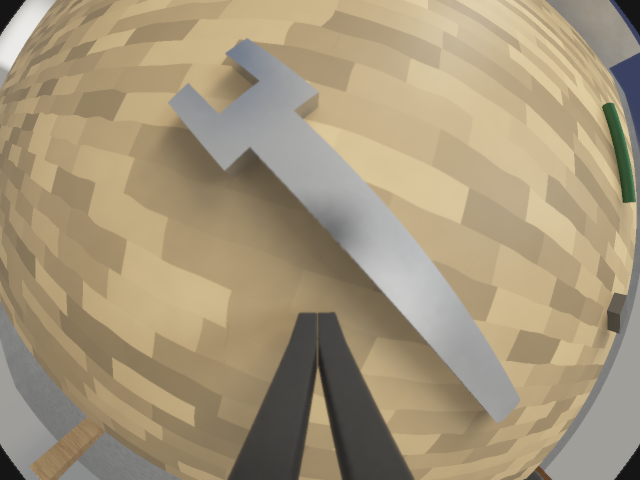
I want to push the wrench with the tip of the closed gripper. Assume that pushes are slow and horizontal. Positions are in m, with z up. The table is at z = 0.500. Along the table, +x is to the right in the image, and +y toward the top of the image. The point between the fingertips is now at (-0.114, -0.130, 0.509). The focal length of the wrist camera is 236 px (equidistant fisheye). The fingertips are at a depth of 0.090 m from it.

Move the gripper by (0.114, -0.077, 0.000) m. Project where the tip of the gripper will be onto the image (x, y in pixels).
(494, 410)

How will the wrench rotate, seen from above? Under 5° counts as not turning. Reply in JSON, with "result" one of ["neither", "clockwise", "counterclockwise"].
{"result": "neither"}
